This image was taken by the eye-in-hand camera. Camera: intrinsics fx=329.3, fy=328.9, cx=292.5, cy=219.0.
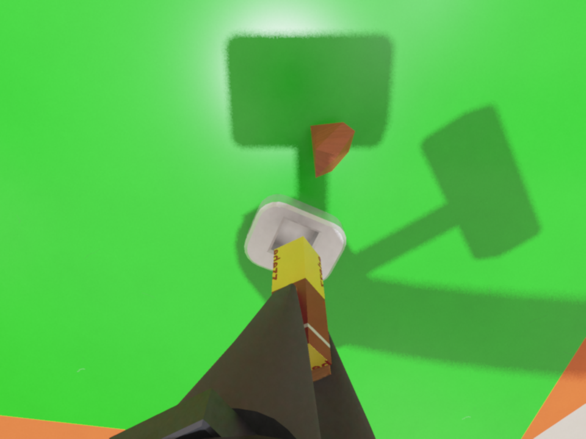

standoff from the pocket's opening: 15.5 mm
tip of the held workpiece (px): (297, 253)
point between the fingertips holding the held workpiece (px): (301, 312)
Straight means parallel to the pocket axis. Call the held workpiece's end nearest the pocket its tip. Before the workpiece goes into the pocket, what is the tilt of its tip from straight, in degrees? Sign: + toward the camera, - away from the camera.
+16°
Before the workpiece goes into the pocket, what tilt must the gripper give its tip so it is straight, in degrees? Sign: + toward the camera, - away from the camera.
-16°
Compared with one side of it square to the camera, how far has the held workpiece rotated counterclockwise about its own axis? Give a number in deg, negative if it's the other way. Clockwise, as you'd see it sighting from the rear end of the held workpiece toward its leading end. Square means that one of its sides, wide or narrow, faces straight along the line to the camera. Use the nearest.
30
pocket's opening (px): (294, 242)
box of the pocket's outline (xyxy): [270, 219, 319, 263]
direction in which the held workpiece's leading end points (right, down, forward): [-0.01, -0.62, 0.79]
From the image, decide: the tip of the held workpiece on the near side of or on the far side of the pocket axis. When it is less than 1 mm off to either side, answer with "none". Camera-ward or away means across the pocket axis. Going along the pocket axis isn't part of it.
near side
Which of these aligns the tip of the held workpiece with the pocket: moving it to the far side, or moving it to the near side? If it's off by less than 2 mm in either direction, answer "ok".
ok
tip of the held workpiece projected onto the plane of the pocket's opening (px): (297, 239)
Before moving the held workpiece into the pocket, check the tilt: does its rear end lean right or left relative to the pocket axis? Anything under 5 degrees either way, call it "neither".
neither
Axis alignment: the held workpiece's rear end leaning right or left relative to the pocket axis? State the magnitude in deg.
0 degrees
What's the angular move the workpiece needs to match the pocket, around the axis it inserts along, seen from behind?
34 degrees counterclockwise
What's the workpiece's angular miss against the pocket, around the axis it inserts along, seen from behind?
34 degrees clockwise
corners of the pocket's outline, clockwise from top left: (285, 219), (319, 233), (303, 263), (270, 250)
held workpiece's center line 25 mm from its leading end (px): (298, 294)
